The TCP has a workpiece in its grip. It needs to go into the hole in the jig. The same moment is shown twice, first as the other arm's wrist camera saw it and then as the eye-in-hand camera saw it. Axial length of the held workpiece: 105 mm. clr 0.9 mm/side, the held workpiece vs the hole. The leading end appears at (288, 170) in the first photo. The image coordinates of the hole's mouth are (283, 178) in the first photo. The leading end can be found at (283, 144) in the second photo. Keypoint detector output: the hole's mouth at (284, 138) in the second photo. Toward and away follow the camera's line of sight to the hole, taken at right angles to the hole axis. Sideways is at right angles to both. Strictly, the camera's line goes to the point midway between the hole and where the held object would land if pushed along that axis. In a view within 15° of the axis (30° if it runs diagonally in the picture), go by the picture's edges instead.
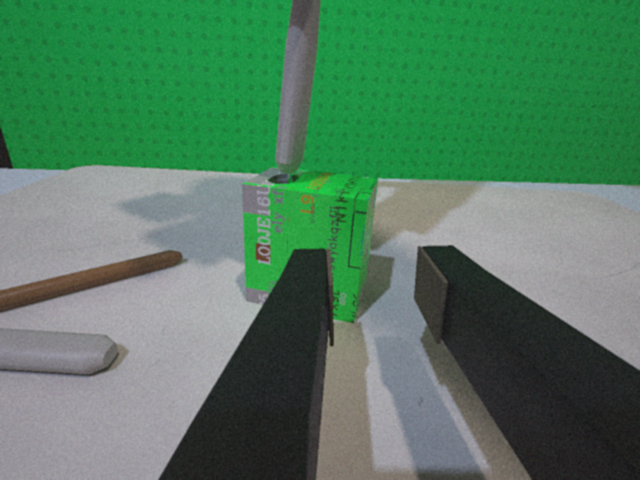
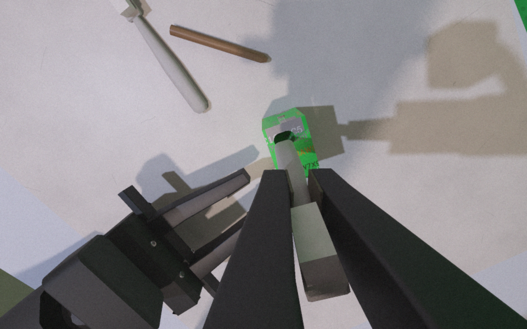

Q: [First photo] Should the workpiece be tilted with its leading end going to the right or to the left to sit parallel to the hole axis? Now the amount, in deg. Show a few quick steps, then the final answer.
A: Leading end at (288, 170)
30 mm back along its center line: (298, 78)
If it were straight, that would be at (290, 77)
The difference has a component of 8.3 px to the right
At about 3.17 px/mm, that's 8.3 / 3.17 = 2.6 mm
Its rear end leans asin(2.6 / 30) = 5° that way, so its leading end points to the left
Answer: Right, 5°

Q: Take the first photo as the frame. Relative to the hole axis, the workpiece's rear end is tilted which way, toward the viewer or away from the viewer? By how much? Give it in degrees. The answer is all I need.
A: Toward, 3°

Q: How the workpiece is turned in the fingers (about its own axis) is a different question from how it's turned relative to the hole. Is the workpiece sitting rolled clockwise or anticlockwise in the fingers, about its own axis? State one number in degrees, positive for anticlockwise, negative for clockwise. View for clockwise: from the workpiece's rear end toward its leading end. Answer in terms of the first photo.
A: 16

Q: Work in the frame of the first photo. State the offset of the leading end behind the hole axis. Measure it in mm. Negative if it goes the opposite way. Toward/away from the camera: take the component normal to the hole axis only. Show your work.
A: The first photo: leading end at (288, 170), hole at (283, 178)
The second photo: leading end at (283, 144), hole at (284, 138)
Let g be the gap along the axis, d the offset away from the first photo's camera, and s the offset to the right in the first photo
s ≈ 1.6 mm
In the first photo it looks 2.8 mm out along the axis: 0.97 g + 0.26 d = 2.8
In the second photo it looks -2.0 mm across the axis (right is positive): 0.96 d + 0.29 s = -2.0
Solving: g = 3.6 mm, d = -2.6 mm
Answer: -2.6

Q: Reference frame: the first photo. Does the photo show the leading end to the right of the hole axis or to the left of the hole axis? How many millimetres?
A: Right, 1.6 mm

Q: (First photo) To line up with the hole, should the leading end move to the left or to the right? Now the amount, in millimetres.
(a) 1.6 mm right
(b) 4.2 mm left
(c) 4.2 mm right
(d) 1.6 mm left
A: d
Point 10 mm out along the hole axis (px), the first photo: (283, 151)
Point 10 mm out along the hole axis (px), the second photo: (285, 142)
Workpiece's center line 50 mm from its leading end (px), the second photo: (294, 182)
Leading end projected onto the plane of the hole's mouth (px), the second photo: (282, 143)
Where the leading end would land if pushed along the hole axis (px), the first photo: (288, 180)

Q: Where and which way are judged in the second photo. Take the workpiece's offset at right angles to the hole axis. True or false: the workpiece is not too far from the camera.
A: False

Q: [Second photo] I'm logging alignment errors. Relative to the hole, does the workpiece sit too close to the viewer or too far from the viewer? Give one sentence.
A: It sits too far from the viewer.

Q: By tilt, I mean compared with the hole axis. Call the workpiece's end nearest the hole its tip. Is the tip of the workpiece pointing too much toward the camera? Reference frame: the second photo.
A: Yes

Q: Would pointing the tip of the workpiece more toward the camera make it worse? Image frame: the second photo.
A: Yes
